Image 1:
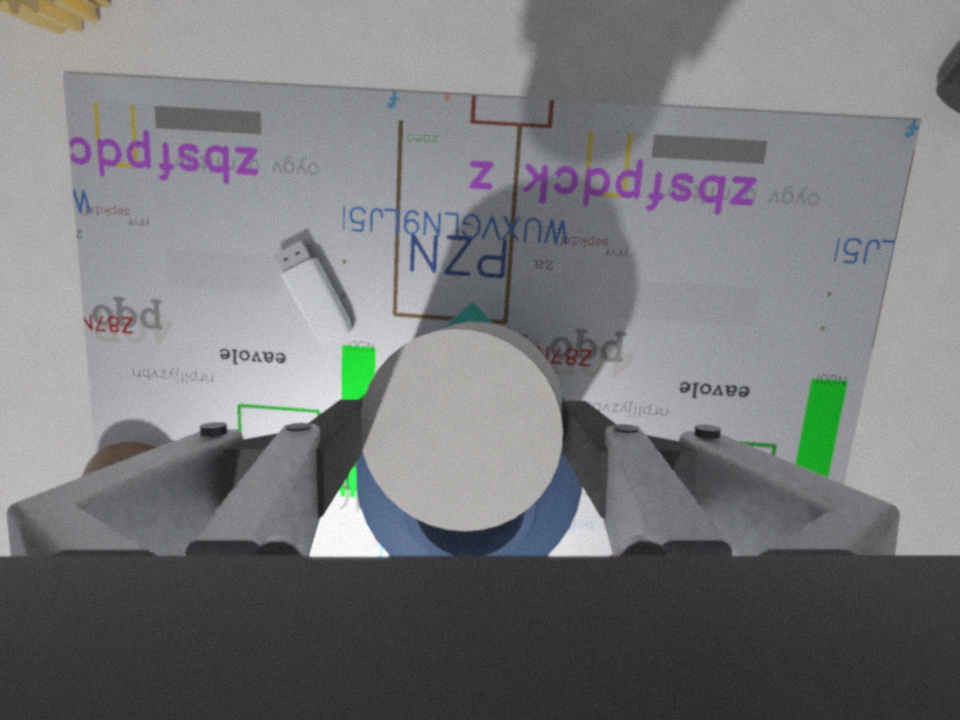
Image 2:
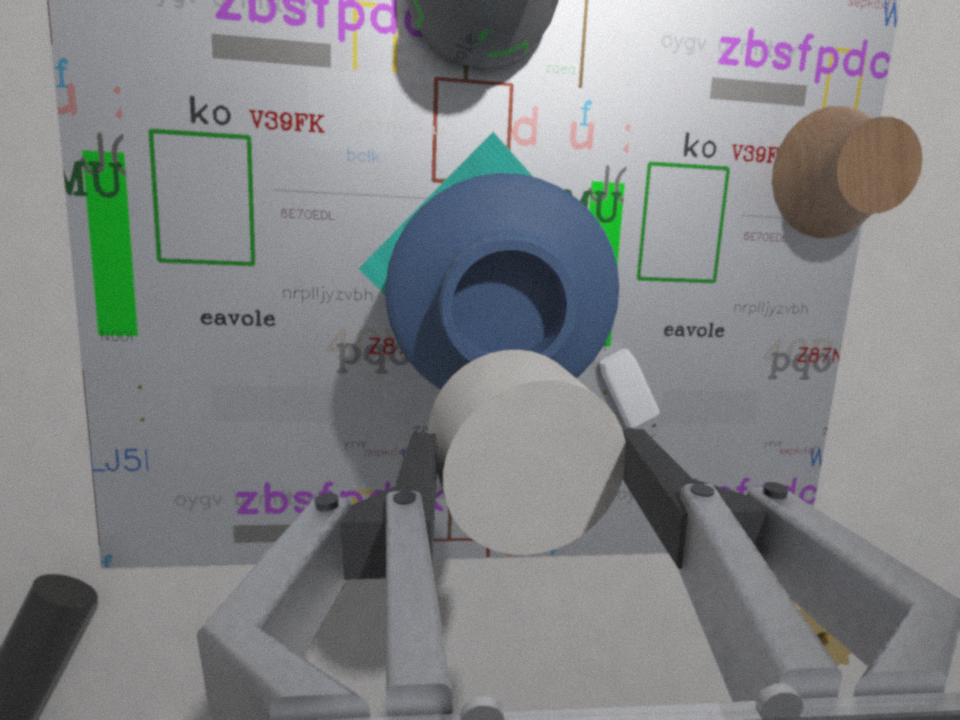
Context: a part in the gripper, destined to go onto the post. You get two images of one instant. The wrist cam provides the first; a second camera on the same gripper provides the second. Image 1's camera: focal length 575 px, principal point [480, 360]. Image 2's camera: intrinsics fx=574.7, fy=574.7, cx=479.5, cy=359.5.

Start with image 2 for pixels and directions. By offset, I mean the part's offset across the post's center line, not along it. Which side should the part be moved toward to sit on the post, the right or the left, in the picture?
right
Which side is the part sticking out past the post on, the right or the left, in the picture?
left
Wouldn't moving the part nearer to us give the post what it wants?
Yes
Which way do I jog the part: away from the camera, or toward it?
toward
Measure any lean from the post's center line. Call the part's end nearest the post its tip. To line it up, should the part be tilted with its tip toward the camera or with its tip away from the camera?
Tilt it 4° with its tip away from the camera.
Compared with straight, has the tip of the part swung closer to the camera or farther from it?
closer
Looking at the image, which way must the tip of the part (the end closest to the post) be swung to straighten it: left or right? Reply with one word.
right
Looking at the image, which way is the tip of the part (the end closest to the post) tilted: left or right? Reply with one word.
left
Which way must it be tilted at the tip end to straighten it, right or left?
right
